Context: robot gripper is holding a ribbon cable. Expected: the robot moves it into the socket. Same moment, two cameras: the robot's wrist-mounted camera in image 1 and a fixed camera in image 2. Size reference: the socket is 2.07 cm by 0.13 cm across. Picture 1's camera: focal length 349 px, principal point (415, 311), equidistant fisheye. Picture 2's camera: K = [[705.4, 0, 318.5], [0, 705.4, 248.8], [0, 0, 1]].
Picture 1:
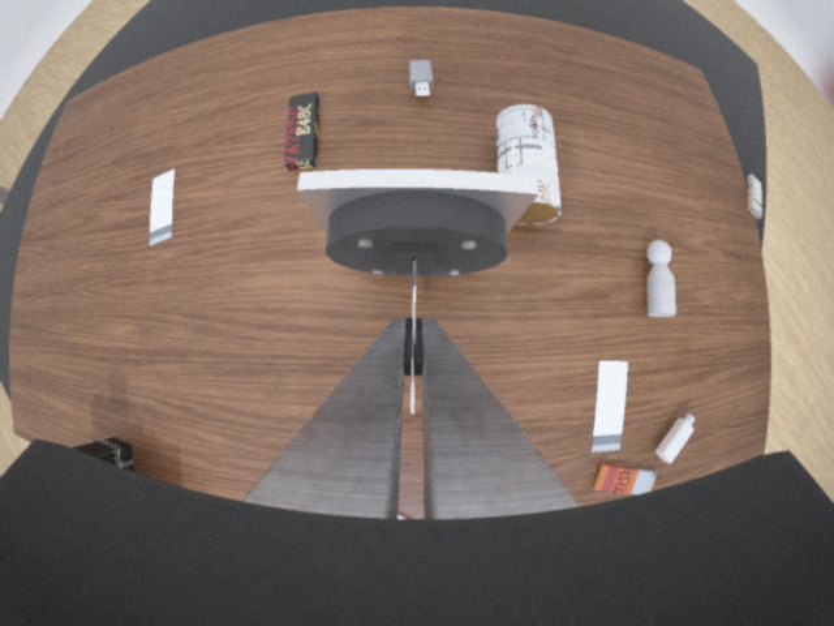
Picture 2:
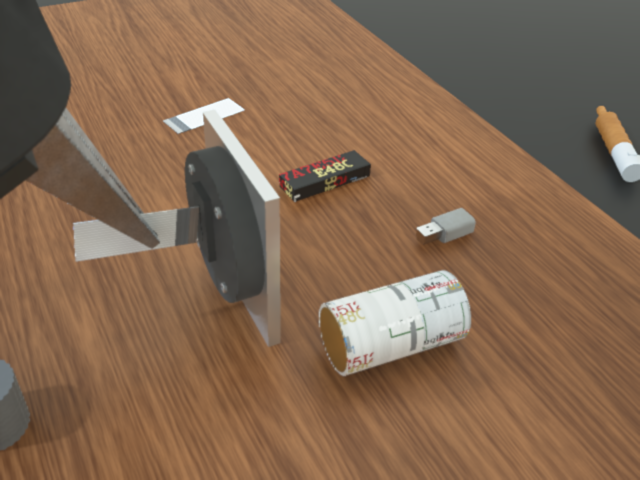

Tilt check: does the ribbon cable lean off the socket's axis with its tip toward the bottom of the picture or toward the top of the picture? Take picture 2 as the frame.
Down
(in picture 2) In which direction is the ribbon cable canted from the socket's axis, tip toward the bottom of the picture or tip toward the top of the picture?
Down
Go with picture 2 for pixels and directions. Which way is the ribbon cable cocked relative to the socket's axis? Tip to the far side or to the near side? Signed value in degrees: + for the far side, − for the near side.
5
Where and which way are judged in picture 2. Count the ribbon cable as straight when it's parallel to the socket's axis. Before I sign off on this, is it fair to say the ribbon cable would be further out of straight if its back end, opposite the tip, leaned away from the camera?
No
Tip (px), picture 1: (414, 269)
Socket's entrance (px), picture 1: (414, 265)
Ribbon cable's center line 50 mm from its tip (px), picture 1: (412, 404)
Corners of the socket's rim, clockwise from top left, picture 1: (412, 257), (416, 258), (415, 271), (412, 271)
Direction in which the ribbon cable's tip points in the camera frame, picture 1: [0.01, -0.97, 0.25]
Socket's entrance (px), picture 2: (200, 223)
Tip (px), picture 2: (197, 224)
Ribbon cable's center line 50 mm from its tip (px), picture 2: (82, 241)
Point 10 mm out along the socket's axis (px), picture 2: (179, 229)
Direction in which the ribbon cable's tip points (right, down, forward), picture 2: [0.88, -0.16, 0.44]
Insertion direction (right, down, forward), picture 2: [0.90, -0.26, 0.35]
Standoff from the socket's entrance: 1.6 mm
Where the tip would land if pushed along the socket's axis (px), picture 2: (200, 223)
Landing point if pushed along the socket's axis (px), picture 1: (414, 265)
